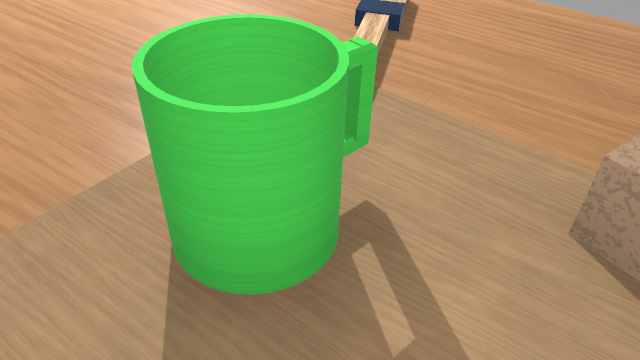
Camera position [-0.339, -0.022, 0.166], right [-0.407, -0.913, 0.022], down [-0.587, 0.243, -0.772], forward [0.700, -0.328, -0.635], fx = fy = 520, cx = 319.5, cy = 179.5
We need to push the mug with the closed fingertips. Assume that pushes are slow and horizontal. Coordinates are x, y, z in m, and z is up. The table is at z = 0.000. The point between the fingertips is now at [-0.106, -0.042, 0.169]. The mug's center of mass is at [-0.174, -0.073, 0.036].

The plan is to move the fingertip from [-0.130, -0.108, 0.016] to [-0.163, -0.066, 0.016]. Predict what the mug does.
It slides, and turns counterclockwise by about 30° (seen from above).
